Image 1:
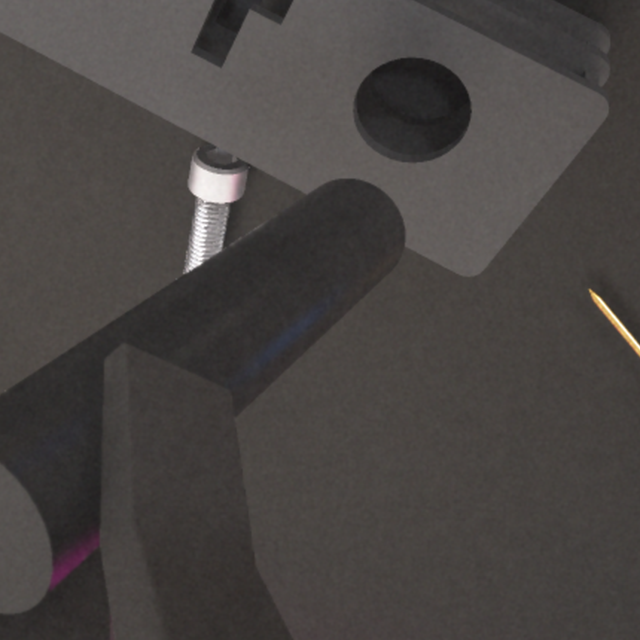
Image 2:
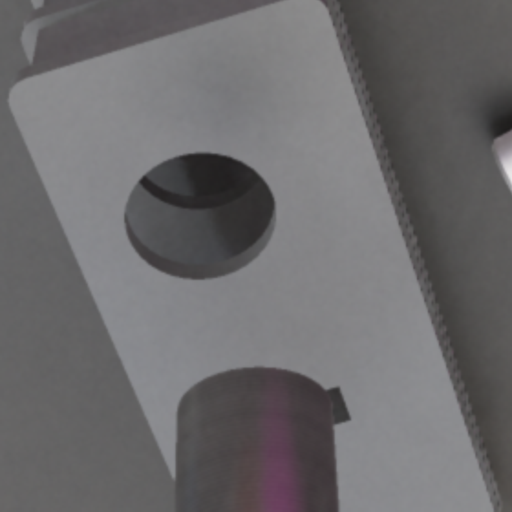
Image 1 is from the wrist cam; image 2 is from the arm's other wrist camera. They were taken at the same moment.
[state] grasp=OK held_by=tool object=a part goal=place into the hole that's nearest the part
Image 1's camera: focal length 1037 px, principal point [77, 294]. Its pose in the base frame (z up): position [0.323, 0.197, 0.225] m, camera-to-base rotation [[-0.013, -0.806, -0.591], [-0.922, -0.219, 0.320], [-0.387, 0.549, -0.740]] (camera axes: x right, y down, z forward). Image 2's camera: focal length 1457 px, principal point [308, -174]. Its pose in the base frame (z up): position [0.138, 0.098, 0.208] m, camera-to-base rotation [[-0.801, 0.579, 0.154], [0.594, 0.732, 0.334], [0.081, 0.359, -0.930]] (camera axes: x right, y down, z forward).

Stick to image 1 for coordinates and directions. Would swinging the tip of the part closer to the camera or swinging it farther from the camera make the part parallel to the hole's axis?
closer
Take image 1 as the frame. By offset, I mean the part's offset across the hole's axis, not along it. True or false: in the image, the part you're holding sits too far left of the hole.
True
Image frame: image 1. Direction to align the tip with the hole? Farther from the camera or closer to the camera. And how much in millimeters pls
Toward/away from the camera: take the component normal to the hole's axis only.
closer, 6.0 mm
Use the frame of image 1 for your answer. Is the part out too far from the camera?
Yes
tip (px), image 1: [350, 232]
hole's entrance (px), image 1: [410, 111]
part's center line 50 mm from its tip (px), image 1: [229, 327]
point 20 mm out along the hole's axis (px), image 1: [395, 153]
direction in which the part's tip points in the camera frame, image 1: [0.56, -0.33, 0.76]
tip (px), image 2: [255, 411]
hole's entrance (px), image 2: [200, 217]
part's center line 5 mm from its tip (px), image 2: [255, 447]
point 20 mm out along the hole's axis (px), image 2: [202, 300]
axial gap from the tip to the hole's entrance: 43.1 mm
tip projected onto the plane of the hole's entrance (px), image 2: [242, 214]
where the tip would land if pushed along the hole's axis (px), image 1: [388, 131]
